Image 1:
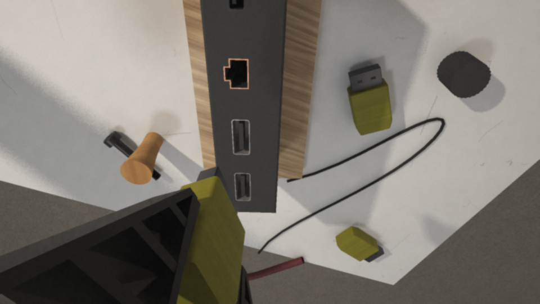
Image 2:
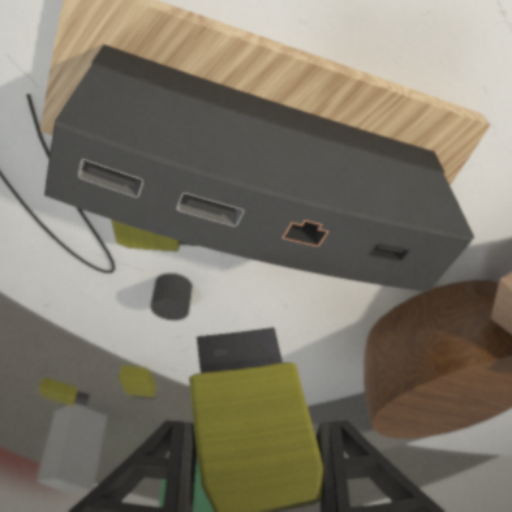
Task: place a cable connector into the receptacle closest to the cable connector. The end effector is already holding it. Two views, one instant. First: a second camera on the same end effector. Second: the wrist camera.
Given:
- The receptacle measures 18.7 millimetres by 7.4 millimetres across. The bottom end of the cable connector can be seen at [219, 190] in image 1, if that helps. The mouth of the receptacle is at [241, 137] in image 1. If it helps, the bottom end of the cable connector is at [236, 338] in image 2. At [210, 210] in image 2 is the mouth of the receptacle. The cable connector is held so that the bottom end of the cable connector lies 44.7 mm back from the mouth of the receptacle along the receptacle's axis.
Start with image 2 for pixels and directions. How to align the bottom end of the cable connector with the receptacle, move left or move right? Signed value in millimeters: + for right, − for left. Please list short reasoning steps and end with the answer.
Tip at [236, 338], receptacle at [210, 210]
Gap along the axis ≈ 44.7 mm
Pushed straight in, it lands at [240, 210]
Its miss has a component of 30.4 px right
Scale that way ≈ 3.36 px/mm
Offset = 30.4 / 3.36 = 9.0 mm
Final answer: -9.0
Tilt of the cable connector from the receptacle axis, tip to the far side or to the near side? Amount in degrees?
3° to the near side
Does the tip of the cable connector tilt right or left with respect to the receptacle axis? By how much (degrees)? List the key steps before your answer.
Tip at [236, 338]
30 mm back along its center line: [257, 457]
If it were straight, that would be at [232, 456]
The difference has a component of 26.0 px right
At about 5.14 px/mm, that's 26.0 / 5.14 = 5.1 mm
Its rear end leans asin(5.1 / 30) = 10° that way, so its tip points left
Final answer: 10° left
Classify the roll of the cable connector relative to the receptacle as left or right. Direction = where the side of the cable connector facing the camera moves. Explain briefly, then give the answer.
Across its tip, its midline runs from [197, 342] to [274, 332]
Matched to the receptacle, that would run from [198, 335] to [271, 339]
So it's rolled about 21° left
Final answer: Left
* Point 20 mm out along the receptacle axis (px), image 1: [237, 164]
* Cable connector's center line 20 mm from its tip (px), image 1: [208, 230]
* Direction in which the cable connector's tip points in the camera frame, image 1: [0.01, -0.44, 0.90]
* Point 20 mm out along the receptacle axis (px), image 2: [204, 260]
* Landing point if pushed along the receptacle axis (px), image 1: [233, 121]
